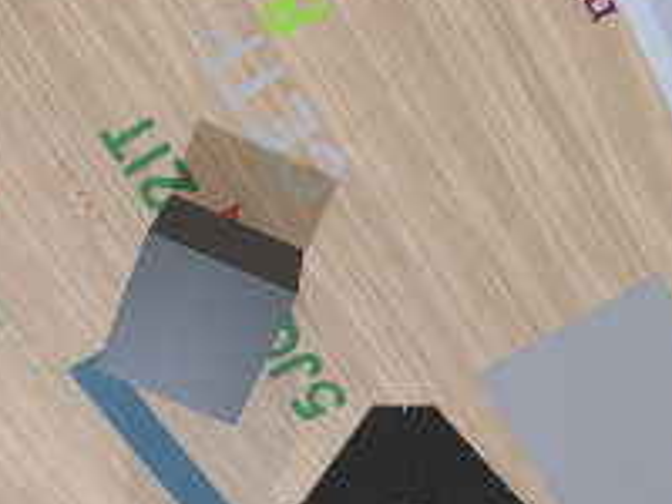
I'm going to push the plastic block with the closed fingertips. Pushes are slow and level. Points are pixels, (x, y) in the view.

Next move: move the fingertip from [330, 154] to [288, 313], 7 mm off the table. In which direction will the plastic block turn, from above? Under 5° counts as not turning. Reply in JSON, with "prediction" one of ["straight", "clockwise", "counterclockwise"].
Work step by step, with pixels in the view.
In the view, it goes mostly down.
The center of mass is at [201, 308]. Projected to the push's height, it's at [206, 295].
The push's line passes right of the center of mass.
Pushing down, right of the center of mass, turns it clockwise.
Answer: {"prediction": "clockwise"}
